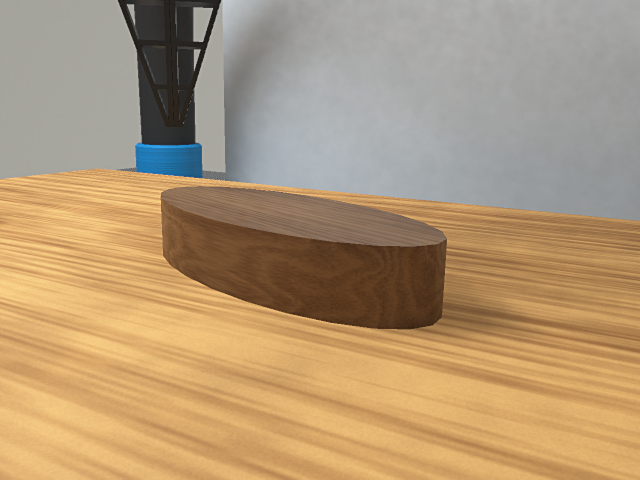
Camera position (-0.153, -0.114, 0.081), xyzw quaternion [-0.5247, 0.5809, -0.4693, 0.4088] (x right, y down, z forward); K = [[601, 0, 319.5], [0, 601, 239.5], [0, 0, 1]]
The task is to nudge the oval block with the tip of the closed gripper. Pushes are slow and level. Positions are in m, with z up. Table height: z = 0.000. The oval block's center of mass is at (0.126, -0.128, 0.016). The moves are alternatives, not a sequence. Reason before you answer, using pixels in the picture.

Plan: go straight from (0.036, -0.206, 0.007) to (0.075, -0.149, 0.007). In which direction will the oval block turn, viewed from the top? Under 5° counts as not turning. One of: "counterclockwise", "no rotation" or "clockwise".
Center of mass: (280, 241)
Path: (514, 323) to (339, 291)
Looking along the push, its line passes 0.030 m left of the center of mass.
Pushing on the left turns it clockwise.
Answer: clockwise

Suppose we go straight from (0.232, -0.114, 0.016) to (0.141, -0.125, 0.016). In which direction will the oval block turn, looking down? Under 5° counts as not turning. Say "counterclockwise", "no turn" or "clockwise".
Center of mass: (280, 241)
Path: (249, 203) to (272, 234)
Looking along the push, its line passes 0.001 m right of the center of mass.
The fingertip meets that side 43° from head-on, so it slides along it, and the force ends up right of the center of mass.
That turns it counterclockwise.
Answer: counterclockwise
